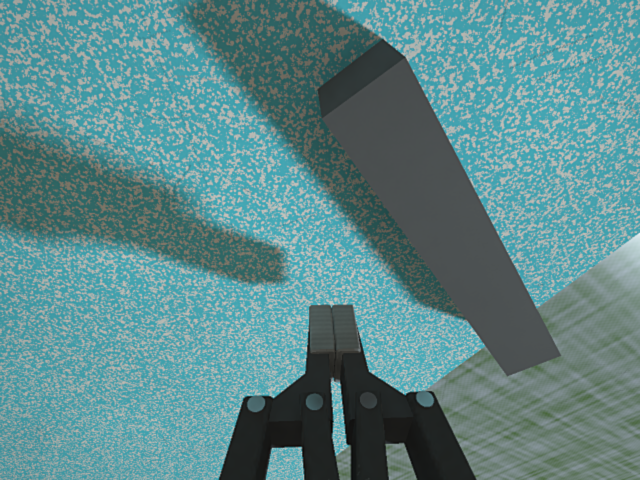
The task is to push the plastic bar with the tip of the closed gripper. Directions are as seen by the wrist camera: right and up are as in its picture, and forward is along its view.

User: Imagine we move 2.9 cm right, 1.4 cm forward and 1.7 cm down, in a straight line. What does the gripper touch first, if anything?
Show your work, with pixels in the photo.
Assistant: Path of the gripper's tip: (330, 320) to (402, 355)
Height above the table: 1.7 cm to 1.7 cm
Nothing is in the way.
Answer: Nothing
